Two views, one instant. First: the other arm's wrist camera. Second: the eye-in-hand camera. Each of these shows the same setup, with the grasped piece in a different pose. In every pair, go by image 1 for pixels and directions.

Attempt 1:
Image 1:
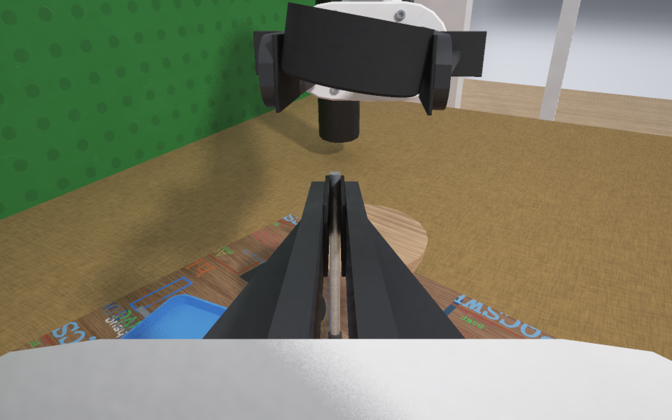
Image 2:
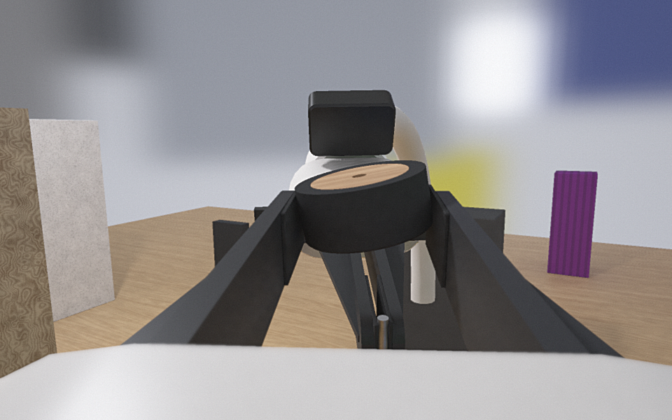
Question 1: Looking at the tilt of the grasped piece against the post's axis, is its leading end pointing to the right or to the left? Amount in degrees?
left, 10 degrees

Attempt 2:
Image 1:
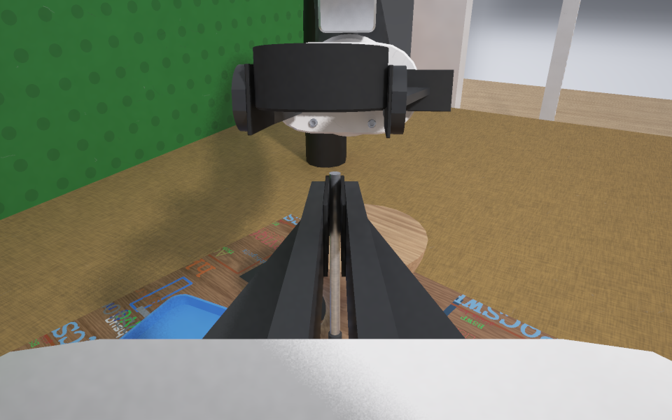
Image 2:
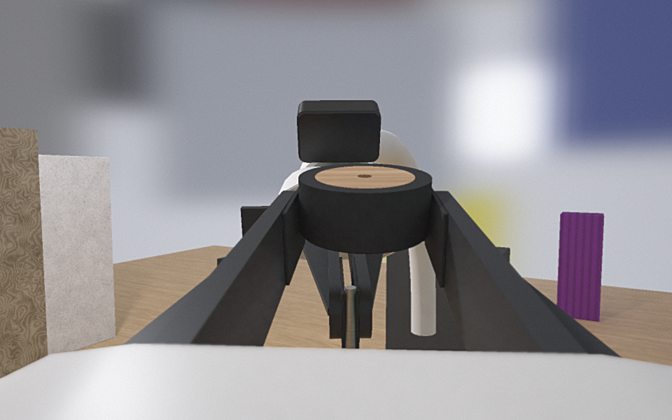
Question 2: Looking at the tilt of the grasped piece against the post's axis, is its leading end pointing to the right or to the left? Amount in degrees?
0 degrees

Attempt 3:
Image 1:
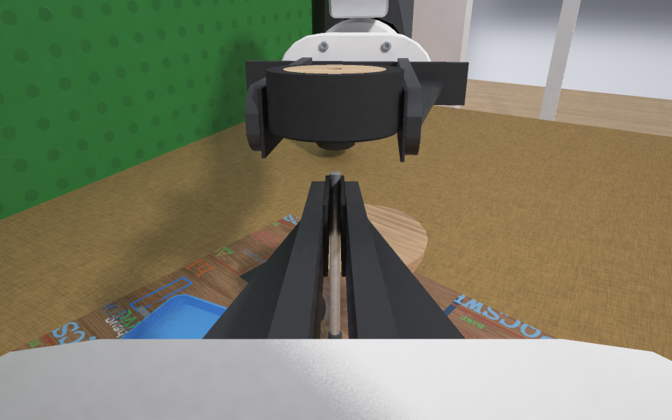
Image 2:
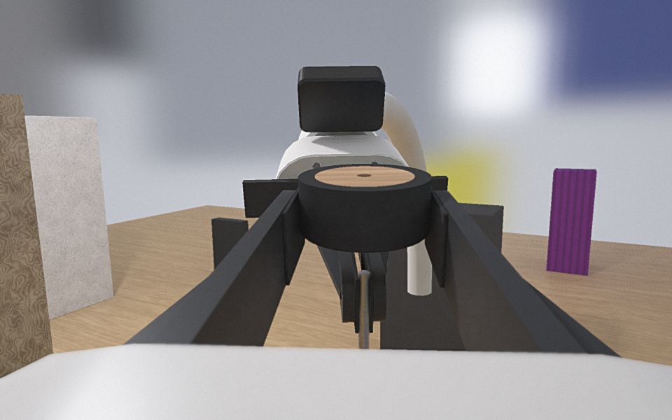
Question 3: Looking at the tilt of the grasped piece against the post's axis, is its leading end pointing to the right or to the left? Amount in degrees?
0 degrees

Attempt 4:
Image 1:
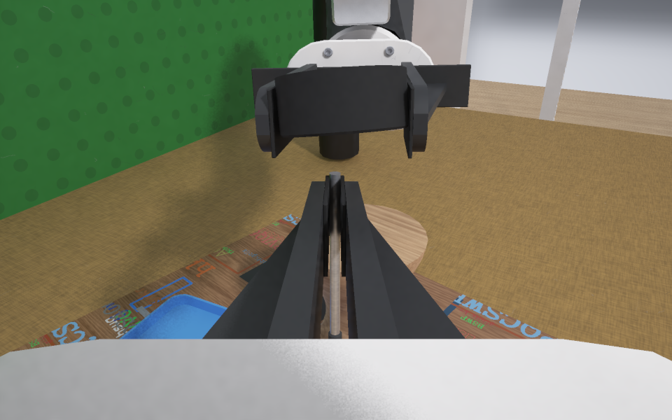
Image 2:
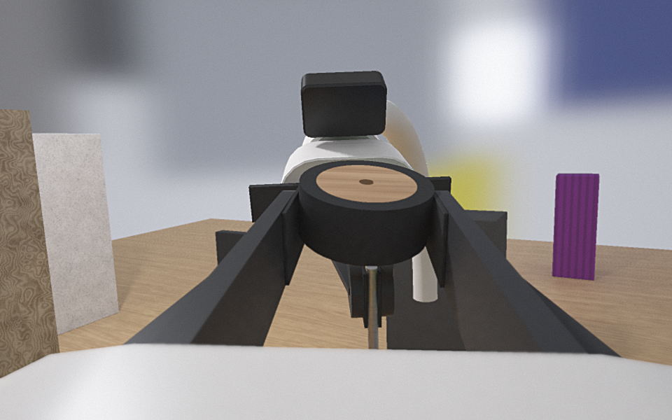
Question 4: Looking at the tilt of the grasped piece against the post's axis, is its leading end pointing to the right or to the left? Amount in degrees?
right, 5 degrees

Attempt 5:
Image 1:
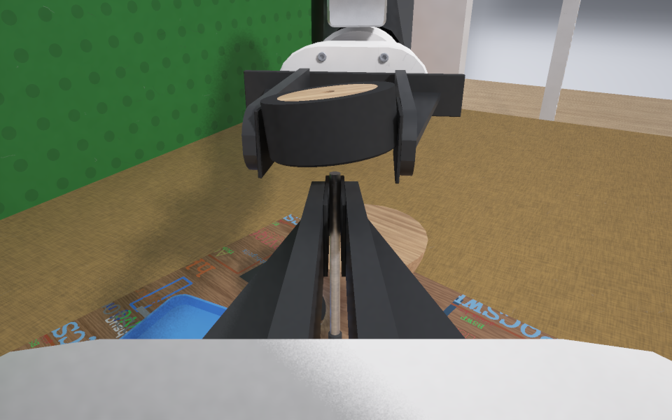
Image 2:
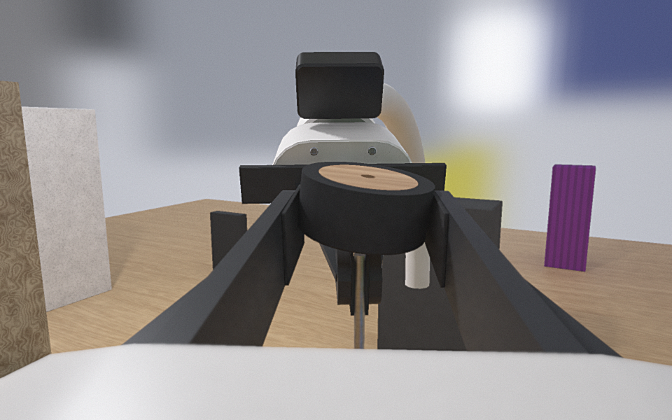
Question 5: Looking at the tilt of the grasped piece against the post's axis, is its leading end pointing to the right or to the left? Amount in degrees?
right, 7 degrees
